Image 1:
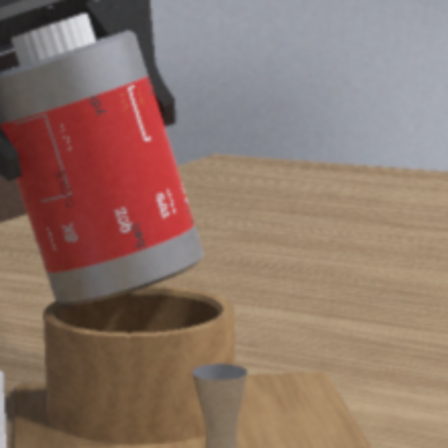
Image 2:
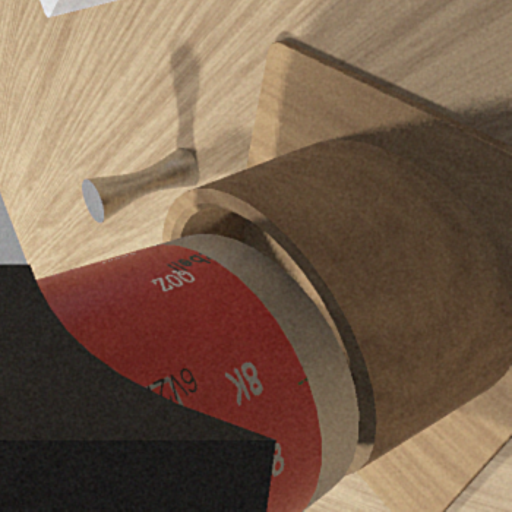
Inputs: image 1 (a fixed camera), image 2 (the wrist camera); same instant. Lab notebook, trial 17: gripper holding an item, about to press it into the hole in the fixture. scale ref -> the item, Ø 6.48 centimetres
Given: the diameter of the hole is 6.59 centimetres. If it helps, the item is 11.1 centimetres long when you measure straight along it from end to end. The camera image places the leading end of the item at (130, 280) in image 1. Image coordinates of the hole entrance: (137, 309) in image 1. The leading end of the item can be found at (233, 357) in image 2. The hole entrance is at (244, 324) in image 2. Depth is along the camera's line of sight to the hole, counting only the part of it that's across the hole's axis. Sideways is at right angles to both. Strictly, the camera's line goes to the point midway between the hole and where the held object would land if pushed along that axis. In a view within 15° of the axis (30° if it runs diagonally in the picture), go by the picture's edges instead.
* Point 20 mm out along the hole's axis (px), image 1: (136, 263)
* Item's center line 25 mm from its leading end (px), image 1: (112, 224)
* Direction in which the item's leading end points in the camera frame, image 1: [0.31, 0.95, 0.07]
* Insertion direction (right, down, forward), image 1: [0.06, 0.98, 0.21]
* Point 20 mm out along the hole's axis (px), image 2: (183, 354)
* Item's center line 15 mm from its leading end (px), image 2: (191, 378)
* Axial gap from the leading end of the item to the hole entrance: 11 mm
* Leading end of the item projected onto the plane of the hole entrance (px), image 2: (266, 341)
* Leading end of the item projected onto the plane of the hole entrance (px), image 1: (131, 305)
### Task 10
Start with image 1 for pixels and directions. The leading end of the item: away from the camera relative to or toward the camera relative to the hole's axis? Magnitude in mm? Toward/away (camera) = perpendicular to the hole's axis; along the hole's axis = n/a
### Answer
8 mm away
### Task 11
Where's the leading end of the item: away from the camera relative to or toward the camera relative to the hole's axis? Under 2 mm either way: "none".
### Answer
Away
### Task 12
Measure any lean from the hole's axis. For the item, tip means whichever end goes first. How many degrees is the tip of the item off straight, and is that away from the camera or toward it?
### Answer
5.7°, toward the camera
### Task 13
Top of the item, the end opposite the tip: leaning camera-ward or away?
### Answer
Away
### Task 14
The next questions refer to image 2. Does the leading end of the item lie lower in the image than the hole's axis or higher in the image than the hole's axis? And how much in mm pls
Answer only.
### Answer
6 mm lower
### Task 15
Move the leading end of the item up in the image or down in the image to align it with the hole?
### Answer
Up
